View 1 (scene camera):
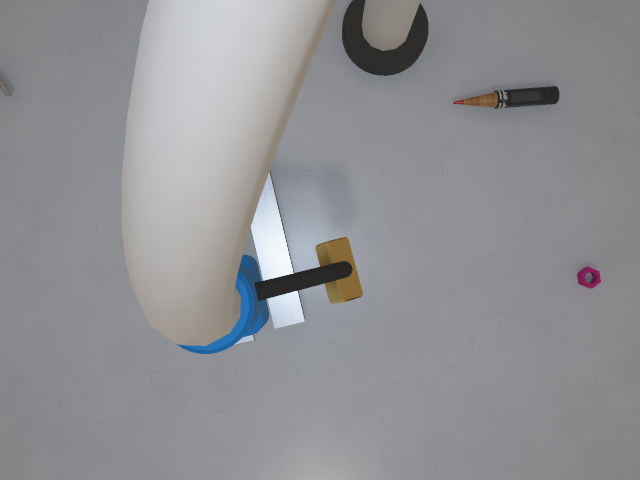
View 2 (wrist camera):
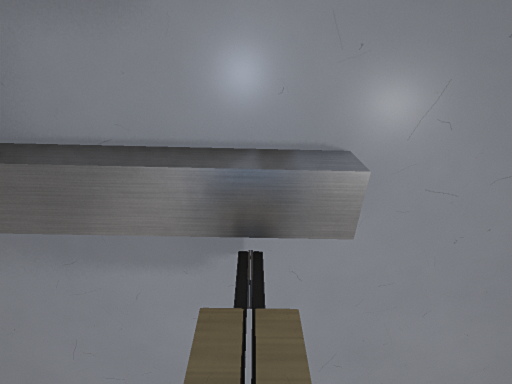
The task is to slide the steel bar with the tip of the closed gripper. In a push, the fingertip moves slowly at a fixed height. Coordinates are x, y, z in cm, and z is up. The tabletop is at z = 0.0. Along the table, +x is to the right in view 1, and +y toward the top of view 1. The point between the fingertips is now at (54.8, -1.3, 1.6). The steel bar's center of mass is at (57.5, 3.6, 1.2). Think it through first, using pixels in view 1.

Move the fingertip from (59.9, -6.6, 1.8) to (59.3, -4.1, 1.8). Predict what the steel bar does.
Center of mass: (271, 243)
Path: (293, 343) to (288, 318)
Looking along the push, its line passes 0.1 cm left of the center of mass.
That leaves almost no lever to turn it.
Answer: It slides along with almost no turn.
